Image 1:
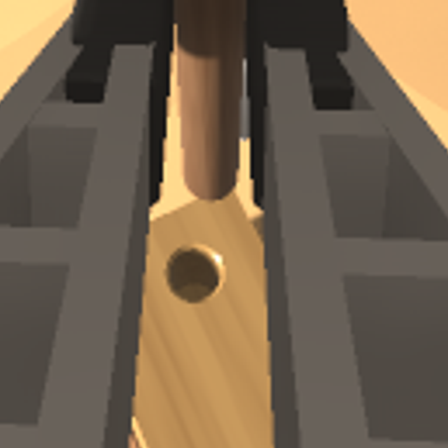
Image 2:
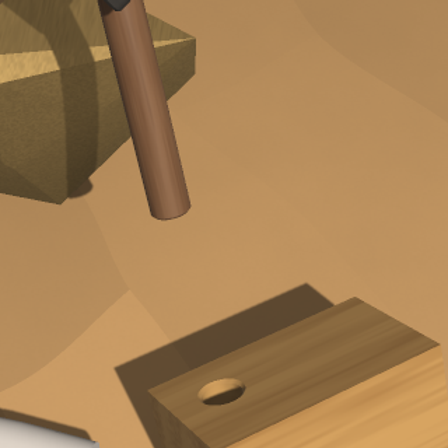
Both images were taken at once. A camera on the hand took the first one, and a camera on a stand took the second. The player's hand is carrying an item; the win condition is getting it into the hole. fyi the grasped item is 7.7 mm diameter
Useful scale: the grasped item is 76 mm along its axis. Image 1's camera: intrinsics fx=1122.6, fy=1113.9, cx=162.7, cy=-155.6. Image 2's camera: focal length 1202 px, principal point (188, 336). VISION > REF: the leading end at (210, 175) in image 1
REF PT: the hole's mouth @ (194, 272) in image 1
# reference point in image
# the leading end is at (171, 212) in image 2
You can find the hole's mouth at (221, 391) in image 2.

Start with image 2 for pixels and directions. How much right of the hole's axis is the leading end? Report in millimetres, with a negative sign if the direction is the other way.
-1
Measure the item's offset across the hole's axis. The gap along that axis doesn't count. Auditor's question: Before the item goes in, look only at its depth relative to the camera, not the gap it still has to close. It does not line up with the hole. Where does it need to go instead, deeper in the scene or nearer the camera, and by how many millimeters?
Nearer the camera, 2 mm
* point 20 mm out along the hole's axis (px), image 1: (194, 232)
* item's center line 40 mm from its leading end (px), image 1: (210, 39)
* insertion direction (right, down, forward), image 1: [0.02, 0.61, 0.79]
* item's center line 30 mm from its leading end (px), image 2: (133, 57)
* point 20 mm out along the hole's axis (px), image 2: (200, 304)
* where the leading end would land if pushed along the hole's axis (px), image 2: (213, 387)
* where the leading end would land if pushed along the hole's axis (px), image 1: (208, 263)
